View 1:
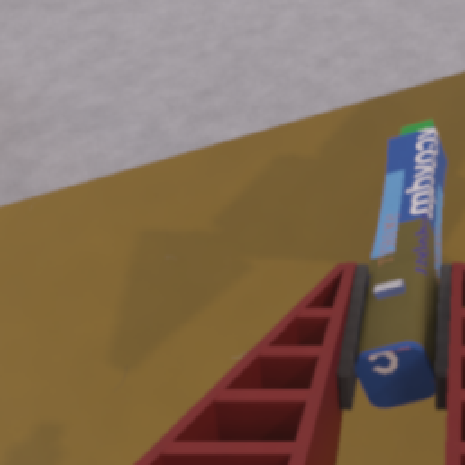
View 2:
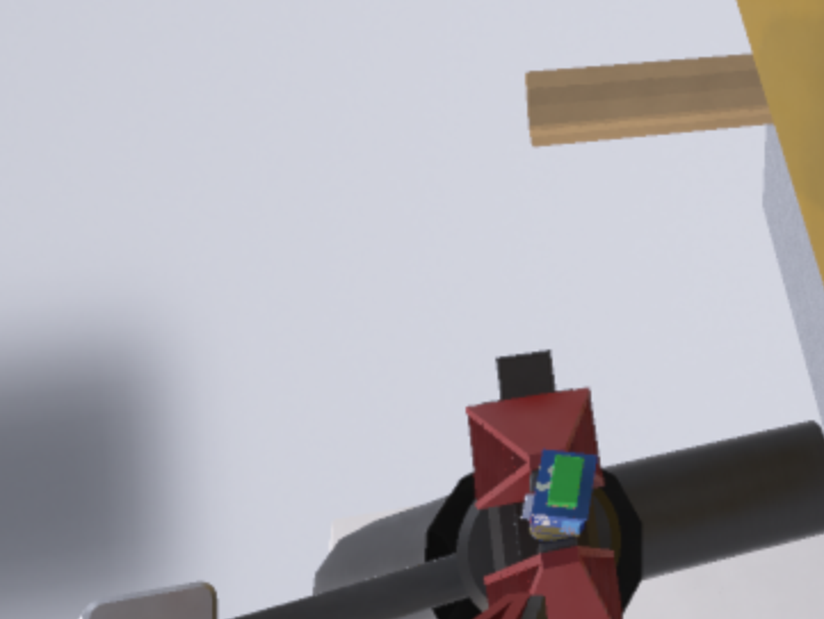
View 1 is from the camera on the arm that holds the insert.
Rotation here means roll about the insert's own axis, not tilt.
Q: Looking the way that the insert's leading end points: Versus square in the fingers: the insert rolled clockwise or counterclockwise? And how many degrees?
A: counterclockwise, 17°
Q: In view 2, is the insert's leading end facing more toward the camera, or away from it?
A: toward
